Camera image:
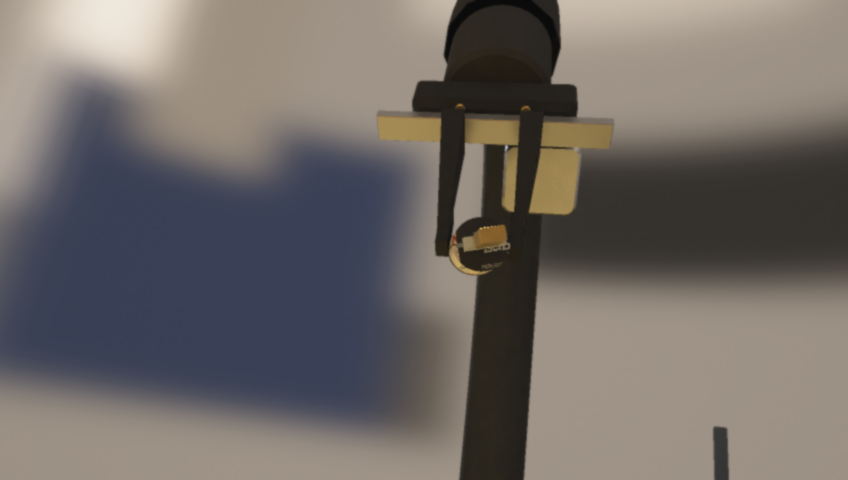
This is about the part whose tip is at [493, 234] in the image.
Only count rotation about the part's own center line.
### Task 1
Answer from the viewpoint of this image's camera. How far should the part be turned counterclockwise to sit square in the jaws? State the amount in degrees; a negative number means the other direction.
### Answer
-13

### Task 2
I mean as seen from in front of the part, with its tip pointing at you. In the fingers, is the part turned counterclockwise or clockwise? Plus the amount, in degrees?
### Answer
13 deg counterclockwise

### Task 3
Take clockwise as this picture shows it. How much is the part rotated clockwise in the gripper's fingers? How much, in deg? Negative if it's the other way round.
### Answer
-13
